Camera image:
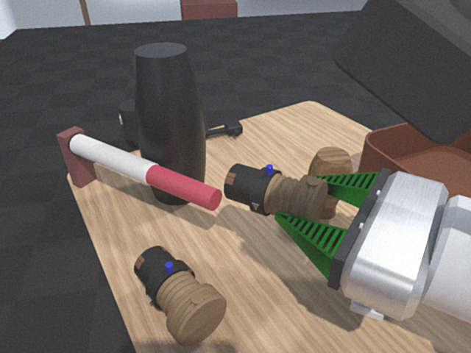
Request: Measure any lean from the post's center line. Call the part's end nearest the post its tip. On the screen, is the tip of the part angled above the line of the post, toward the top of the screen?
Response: No
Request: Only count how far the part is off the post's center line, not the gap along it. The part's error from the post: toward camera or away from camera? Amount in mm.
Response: Toward camera, 5 mm.
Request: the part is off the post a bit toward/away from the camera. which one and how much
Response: toward, 5 mm
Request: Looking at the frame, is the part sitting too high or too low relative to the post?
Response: Too high
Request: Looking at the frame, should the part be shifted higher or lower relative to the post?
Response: Lower
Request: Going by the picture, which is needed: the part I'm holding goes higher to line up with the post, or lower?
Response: lower
